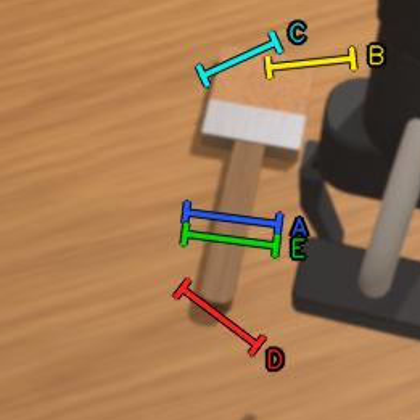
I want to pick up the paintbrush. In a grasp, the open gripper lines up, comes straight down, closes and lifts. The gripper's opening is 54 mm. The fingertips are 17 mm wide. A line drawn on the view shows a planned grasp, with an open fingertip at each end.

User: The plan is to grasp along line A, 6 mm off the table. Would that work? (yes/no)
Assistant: yes
